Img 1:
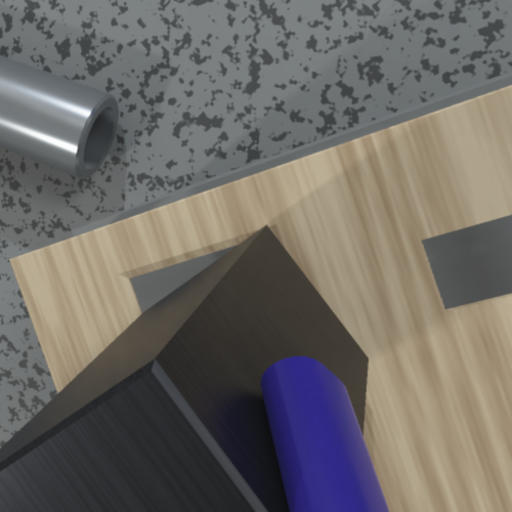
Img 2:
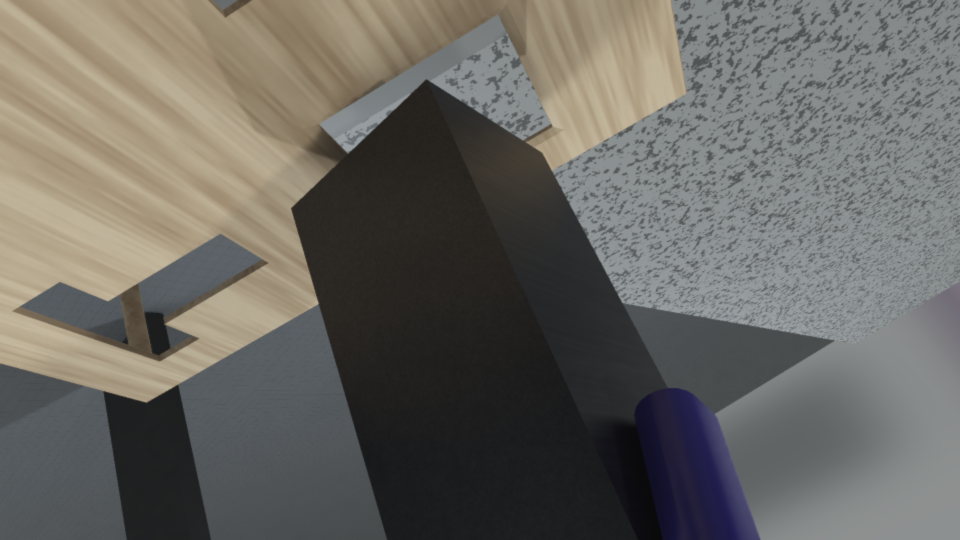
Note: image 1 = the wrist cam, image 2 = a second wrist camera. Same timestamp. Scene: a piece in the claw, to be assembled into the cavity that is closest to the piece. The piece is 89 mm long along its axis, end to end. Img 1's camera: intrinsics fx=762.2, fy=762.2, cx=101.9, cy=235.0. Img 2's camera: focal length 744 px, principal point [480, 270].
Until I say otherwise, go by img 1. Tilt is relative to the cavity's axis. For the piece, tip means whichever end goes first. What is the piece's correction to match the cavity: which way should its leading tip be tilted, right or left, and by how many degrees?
Right, 2 degrees
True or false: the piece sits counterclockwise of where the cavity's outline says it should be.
True.
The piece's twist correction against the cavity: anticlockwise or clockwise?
The twist correction is clockwise.
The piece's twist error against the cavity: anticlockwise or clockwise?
The twist error is anticlockwise.
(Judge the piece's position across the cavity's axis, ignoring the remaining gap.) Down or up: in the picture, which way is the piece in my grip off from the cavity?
up
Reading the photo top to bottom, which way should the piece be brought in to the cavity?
Toward the bottom
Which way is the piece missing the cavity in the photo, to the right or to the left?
It's missing it to the right.
